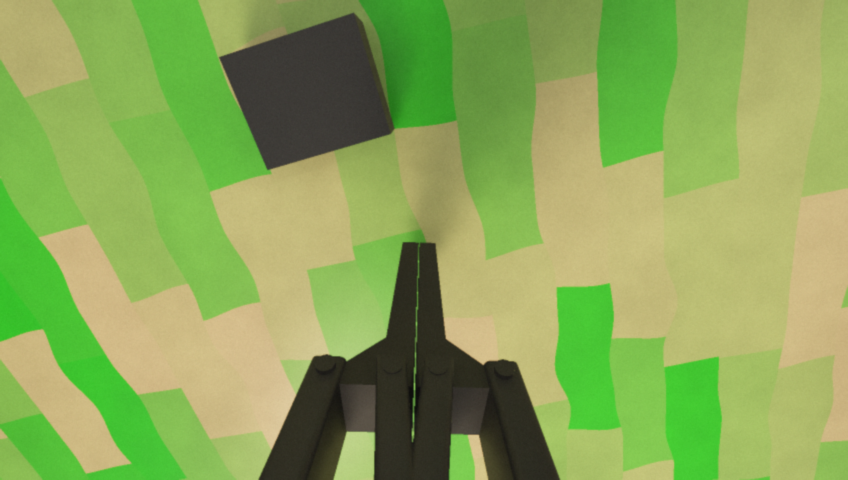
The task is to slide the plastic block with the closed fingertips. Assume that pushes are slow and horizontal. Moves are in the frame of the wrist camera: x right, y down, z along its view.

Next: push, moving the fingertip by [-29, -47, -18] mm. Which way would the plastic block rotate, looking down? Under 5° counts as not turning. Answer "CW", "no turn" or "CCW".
no turn
